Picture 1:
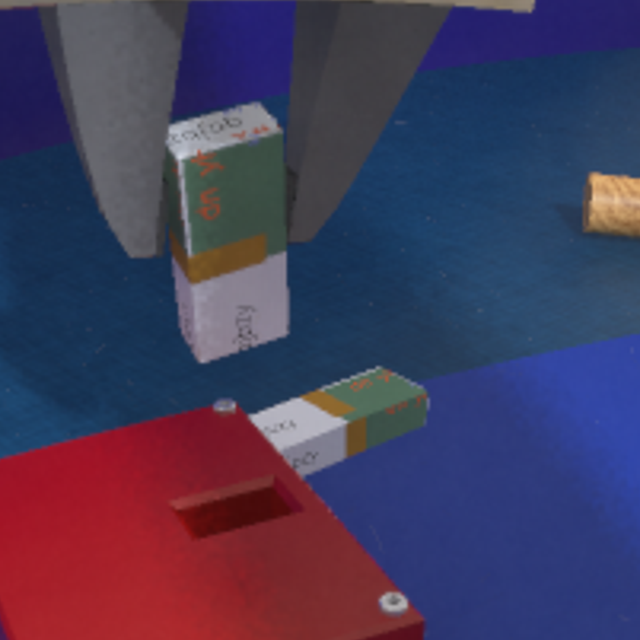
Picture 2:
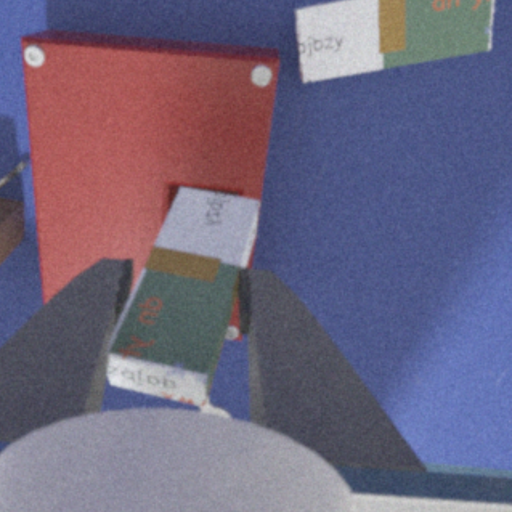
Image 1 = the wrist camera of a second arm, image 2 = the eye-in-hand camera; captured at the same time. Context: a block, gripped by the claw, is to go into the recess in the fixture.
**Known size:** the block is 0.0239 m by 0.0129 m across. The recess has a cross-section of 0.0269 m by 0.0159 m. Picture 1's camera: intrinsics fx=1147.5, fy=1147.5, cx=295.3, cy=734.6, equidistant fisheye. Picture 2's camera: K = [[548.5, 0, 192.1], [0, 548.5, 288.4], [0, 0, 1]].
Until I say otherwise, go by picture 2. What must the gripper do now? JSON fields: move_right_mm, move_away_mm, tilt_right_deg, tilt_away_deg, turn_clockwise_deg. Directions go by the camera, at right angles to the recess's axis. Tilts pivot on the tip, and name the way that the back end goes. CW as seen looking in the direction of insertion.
{"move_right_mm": -5.9, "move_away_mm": 17.7, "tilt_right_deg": 5, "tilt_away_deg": -19, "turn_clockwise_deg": 0}
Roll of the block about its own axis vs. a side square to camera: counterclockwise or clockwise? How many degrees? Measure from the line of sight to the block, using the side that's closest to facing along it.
14 deg counterclockwise
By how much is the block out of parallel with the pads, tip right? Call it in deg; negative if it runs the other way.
13
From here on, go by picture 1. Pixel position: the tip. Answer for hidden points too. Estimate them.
(234, 334)
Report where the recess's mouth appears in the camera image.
(235, 506)
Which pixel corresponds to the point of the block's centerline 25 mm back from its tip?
(229, 260)
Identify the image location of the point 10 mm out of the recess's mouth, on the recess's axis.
(234, 473)
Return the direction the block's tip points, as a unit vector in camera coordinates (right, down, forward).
[0.01, 0.43, 0.90]
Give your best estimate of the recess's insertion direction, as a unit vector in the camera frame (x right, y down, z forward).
[0.01, 0.71, 0.70]
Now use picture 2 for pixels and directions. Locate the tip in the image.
(219, 209)
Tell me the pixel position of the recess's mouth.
(201, 209)
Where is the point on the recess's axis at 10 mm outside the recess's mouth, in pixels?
(198, 219)
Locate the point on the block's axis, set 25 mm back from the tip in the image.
(198, 265)
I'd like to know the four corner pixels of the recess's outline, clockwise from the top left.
(167, 185), (238, 193), (234, 231), (166, 224)
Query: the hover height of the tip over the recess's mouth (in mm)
40.3
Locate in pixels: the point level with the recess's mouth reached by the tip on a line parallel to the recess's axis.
(227, 168)
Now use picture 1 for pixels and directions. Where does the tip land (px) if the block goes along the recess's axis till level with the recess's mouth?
(241, 468)
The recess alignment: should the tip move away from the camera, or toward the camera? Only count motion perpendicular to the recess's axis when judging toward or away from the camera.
toward
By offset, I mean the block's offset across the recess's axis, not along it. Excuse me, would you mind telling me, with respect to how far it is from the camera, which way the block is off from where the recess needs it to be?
Too far from the camera
